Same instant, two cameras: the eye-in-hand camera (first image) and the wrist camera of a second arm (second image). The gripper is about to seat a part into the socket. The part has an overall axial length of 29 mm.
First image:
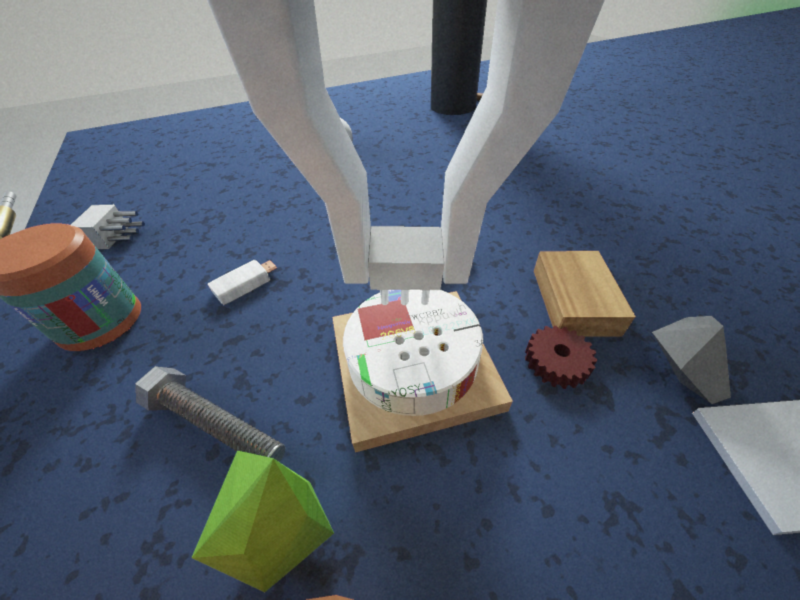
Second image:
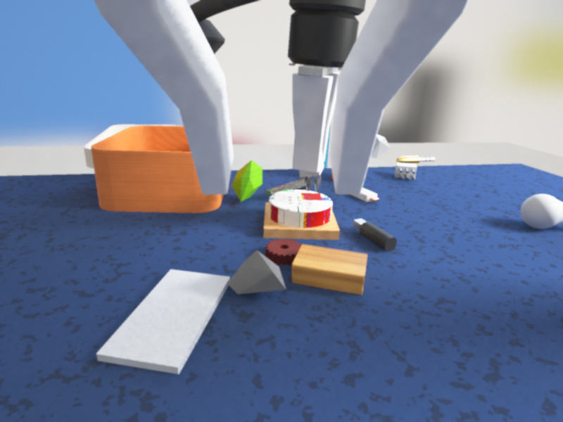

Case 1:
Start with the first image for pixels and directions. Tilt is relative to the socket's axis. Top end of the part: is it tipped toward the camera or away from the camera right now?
toward

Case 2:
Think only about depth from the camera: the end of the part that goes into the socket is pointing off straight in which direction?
Away from the camera

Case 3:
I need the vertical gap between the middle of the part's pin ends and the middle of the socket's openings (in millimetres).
12

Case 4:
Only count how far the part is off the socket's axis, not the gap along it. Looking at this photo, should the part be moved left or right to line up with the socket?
It should be moved right.

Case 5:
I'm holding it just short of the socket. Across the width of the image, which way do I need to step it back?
To the right.

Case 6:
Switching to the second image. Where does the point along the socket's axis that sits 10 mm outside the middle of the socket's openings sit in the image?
[294, 189]

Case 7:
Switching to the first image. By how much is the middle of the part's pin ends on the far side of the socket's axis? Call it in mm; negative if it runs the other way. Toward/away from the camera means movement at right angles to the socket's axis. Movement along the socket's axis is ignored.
16

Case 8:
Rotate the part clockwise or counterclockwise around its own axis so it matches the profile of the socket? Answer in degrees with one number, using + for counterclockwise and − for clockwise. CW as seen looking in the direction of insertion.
15

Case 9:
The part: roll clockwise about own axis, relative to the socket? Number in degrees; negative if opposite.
15

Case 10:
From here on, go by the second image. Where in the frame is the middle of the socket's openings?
[294, 200]

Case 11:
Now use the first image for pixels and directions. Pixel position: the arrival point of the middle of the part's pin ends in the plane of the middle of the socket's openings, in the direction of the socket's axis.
[405, 312]

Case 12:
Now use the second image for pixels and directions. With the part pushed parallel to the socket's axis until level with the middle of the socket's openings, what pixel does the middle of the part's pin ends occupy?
[313, 199]

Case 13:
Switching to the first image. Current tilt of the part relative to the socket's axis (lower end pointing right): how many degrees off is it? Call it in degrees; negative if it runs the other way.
-3

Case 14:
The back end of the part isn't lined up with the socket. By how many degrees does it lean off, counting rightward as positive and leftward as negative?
+3°

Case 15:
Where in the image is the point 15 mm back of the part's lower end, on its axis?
[405, 270]

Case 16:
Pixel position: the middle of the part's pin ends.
[404, 293]

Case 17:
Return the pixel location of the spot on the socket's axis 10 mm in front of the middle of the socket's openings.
[421, 327]

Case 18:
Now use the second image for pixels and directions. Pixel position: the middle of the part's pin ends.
[314, 187]

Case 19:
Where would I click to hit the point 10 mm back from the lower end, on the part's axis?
[312, 176]

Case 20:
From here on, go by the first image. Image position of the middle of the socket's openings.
[421, 343]
